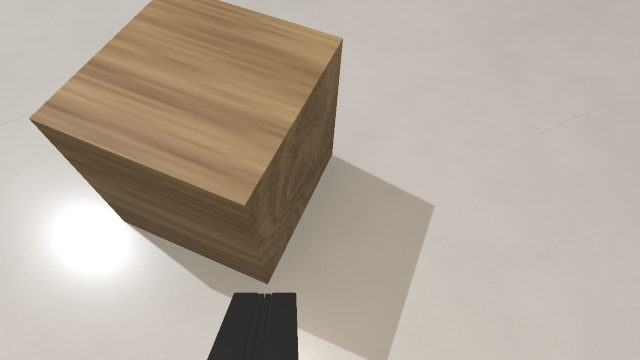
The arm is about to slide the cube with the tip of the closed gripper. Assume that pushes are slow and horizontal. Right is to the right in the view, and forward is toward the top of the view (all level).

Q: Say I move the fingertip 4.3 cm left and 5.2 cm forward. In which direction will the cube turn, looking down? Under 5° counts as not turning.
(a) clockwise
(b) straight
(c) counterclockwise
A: a

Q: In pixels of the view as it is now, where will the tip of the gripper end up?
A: (133, 146)

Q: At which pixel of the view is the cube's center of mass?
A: (220, 141)

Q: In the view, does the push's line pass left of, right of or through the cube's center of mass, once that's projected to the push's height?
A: Left of it

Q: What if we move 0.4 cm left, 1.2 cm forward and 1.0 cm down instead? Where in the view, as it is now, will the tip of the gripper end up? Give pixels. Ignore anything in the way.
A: (256, 288)

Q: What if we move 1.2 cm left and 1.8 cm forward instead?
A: (224, 253)

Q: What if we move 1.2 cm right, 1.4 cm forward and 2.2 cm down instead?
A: (316, 291)
